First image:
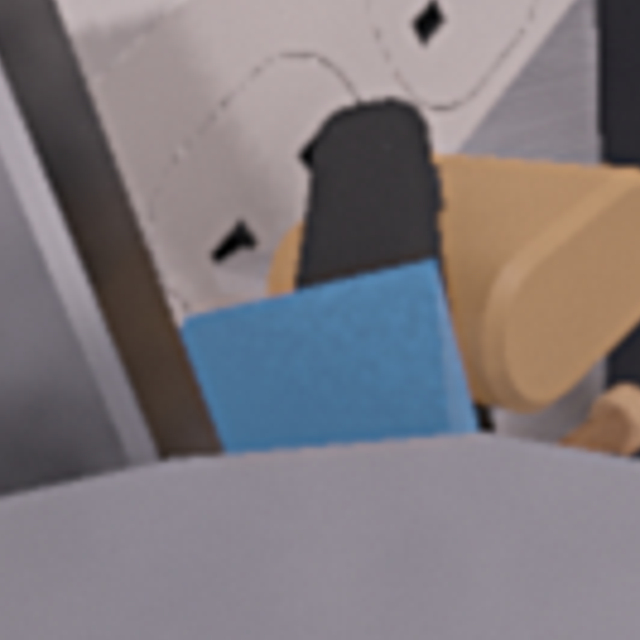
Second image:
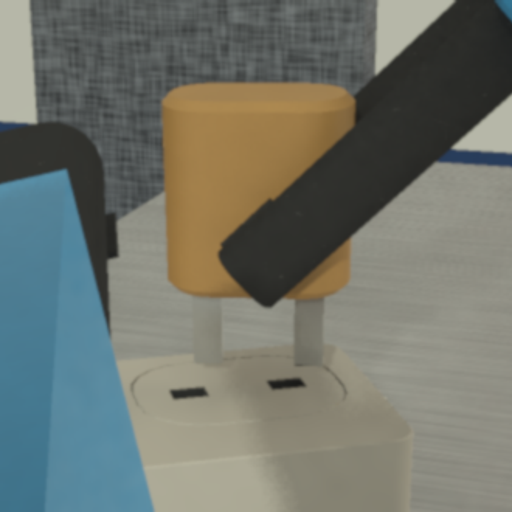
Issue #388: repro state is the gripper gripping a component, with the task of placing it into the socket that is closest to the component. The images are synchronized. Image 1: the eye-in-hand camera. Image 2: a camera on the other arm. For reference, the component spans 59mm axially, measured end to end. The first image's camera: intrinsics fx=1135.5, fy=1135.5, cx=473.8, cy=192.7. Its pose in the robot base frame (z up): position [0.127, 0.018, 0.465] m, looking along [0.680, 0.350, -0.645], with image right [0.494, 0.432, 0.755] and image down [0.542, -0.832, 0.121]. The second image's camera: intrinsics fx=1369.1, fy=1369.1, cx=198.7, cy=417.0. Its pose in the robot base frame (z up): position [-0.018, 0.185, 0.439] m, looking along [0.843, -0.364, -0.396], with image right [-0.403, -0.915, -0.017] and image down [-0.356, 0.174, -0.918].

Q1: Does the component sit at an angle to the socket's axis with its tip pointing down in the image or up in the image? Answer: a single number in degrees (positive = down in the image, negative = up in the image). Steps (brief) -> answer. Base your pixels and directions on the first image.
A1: Tip at (284, 234)
50 mm back along its center line: (536, 278)
If it were straight, that would be at (539, 292)
The difference has a component of 13.0 px up in the image
At about 7.94 px/mm, that's 13.0 / 7.94 = 1.6 mm
Its back end leans asin(1.6 / 50) = 2° that way, so its tip points down in the image
Answer: 2

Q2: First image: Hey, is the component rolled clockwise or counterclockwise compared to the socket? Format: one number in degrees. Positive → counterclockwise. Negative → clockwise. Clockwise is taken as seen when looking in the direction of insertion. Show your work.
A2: Across its tip, its midline runs from (280, 223) to (288, 246)
Matched to the socket, that would run from (277, 226) to (290, 243)
So it's rolled about 19° clockwise
Answer: -19

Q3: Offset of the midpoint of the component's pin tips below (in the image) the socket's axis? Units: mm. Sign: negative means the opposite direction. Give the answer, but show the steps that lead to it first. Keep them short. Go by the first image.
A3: Tip at (284, 234), socket at (277, 198)
Gap along the axis ≈ 4.8 mm
Pushed straight in, it lands at (264, 230)
Its miss has a component of 34.6 px down in the image
Scale that way ≈ 6.33 px/mm
Offset = 34.6 / 6.33 = 5.5 mm
Answer: 5.5

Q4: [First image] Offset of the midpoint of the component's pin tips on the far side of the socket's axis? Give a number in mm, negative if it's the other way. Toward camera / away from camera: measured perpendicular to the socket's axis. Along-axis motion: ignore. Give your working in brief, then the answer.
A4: The first image: tip at (284, 234), socket at (277, 198)
The second image: tip at (258, 362), socket at (237, 388)
Let g be the gap along the axis, d the offset away from the first image's camera, and s the offset downward in the first image
s ≈ 5.5 mm
In the first image it looks 2.0 mm out along the axis: 0.65 g + 0.76 d - 0.02 s = 2.0
In the second image it looks 5.7 mm out along the axis: 0.93 g + 0.25 d + 0.28 s = 5.7
Solving: g = 4.8 mm, d = -1.4 mm
Answer: -1.4

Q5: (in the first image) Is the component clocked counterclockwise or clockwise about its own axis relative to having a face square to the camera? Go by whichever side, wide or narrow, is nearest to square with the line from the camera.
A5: counterclockwise
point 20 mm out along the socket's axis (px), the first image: (365, 214)
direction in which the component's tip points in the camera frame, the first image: [-0.75, -0.08, 0.66]
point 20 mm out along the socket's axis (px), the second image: (237, 301)
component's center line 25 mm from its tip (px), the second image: (258, 254)
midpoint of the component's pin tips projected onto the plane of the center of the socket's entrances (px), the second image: (258, 382)
